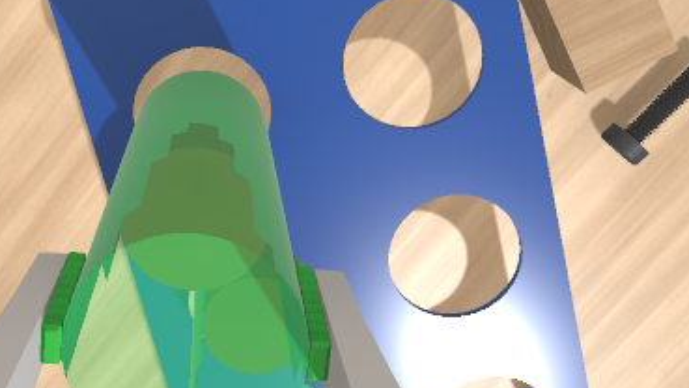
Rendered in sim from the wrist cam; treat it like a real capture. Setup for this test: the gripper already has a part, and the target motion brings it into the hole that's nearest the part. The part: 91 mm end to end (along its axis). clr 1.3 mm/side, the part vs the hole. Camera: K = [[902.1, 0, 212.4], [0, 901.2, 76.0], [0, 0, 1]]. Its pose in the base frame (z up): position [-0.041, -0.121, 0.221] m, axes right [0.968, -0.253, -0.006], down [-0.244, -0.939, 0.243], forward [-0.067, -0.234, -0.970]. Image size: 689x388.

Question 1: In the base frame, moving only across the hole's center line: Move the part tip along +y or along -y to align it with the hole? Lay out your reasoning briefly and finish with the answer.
Move right ≈ -0.1 mm, along [0.95, -0.31, 0.00]
Move farther from the camera ≈ -2.0 mm, along [-0.31, -0.95, 0.00]
y: -0.1 × -0.31 + -2.0 × -0.95 = 1.9 mm
So: +y

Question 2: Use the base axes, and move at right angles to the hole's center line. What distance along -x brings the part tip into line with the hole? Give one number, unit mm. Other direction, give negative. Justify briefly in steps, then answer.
Move right ≈ -0.1 mm, along [0.95, -0.31, 0.00]
Move farther from the camera ≈ -2.0 mm, along [-0.31, -0.95, 0.00]
x: -0.1 × 0.95 + -2.0 × -0.31 = 0.5 mm
So: -0.5

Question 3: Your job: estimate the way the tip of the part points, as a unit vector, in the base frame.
[-0.01, -0.04, -1.00]

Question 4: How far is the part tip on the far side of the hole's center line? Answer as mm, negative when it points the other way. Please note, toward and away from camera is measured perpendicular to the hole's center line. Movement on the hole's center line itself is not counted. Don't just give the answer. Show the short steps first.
Tip at [201, 133], hole at [202, 114]
Gap along the axis ≈ 6.9 mm
Pushed straight in, it lands at [201, 123]
Its miss has a component of 9.1 px farther from the camera
Scale that way ≈ 4.46 px/mm
Offset = 9.1 / 4.46 = 2.0 mm
So: 2.0

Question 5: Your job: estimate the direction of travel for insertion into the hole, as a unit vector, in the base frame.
[0.00, 0.00, -1.00]

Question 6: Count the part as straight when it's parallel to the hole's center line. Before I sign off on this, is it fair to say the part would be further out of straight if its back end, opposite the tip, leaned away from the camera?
No

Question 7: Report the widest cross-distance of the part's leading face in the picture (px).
118 px

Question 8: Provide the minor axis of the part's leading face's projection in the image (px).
113 px

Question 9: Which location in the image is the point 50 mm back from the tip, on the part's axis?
[194, 218]

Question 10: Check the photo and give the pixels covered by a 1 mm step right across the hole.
4.7

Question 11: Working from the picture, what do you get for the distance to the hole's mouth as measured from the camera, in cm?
19.4 cm

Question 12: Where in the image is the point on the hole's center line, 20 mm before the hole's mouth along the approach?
[200, 144]

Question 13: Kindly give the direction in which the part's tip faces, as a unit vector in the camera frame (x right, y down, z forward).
[0.01, -0.20, 0.98]

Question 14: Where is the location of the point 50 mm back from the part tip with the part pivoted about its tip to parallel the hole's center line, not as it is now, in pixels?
[195, 232]
